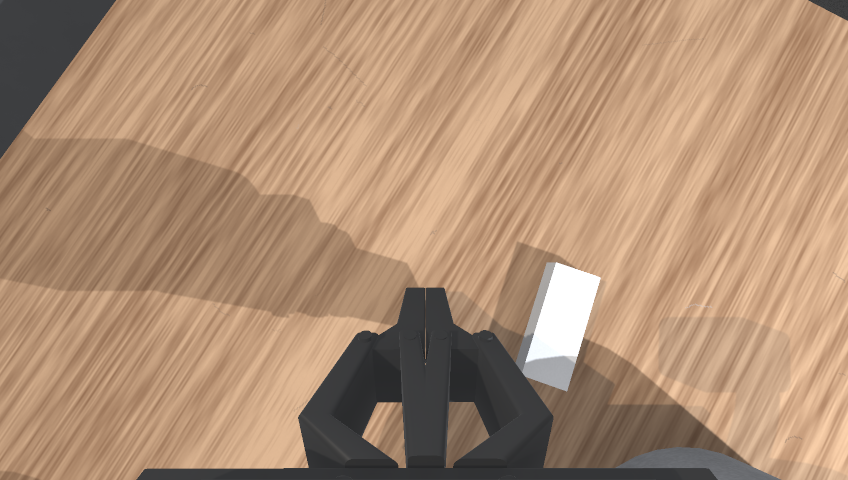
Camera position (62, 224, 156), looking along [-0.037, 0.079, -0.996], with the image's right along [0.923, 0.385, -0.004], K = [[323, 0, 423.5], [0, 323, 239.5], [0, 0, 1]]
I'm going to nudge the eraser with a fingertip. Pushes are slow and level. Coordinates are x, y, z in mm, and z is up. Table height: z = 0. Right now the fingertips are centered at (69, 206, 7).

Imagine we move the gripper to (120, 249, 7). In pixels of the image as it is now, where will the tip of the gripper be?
(563, 266)

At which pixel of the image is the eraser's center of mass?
(556, 323)

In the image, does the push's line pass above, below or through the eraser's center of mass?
Above it

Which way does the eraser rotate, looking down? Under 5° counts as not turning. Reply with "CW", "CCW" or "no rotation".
CW

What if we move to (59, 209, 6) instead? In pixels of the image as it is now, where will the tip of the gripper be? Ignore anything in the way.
(407, 295)
